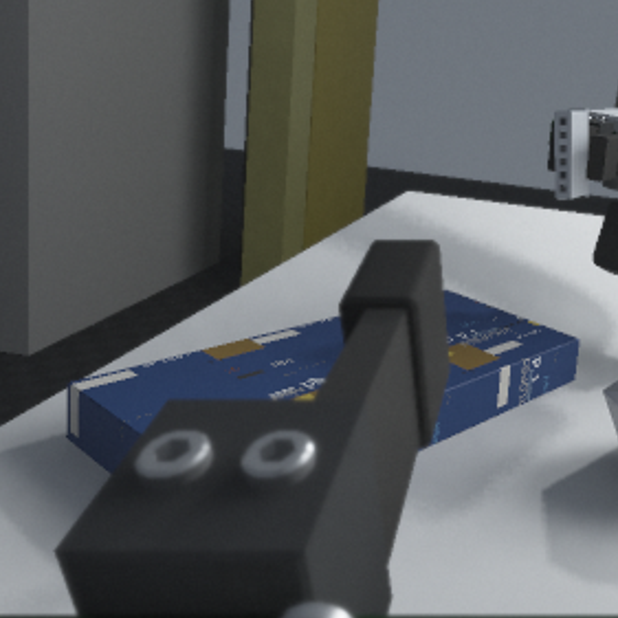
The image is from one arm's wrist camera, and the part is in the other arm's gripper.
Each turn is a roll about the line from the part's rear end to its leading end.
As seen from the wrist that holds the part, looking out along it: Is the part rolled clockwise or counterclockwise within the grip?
clockwise
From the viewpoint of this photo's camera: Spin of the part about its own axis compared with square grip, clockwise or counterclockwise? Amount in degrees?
8° counterclockwise
